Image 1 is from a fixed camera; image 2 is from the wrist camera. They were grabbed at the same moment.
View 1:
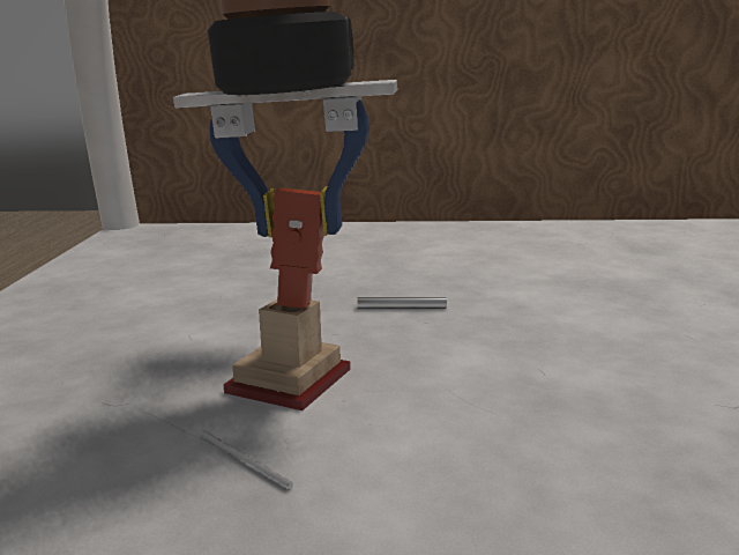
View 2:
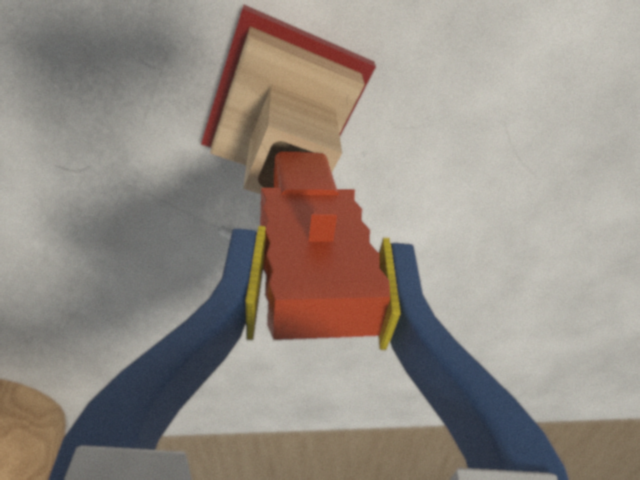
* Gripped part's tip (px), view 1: (294, 302)
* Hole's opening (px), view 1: (289, 305)
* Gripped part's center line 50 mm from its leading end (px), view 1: (299, 218)
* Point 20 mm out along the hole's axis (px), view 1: (287, 272)
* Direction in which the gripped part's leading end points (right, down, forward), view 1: [-0.08, 0.97, 0.25]
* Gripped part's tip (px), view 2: (299, 174)
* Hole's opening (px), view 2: (291, 171)
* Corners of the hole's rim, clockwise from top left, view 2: (274, 137), (329, 157), (307, 201), (254, 184)
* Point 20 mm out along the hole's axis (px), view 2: (291, 207)
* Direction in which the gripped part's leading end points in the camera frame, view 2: [-0.14, -0.61, 0.78]
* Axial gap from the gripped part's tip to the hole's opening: 2 mm
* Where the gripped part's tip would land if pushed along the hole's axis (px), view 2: (299, 171)
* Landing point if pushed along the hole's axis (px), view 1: (294, 305)
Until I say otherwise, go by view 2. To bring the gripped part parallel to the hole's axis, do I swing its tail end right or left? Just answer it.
Left
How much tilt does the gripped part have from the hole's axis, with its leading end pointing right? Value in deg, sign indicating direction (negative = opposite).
-6
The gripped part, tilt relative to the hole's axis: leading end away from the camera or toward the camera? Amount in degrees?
Away, 4 degrees
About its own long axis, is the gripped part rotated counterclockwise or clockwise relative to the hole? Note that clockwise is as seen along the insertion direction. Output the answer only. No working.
Counterclockwise
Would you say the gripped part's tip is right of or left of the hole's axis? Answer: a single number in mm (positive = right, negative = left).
+3
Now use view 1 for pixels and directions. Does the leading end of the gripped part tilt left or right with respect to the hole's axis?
Left
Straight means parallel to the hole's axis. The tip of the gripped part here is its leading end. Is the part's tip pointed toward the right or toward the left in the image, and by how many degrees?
Toward the left, 6°
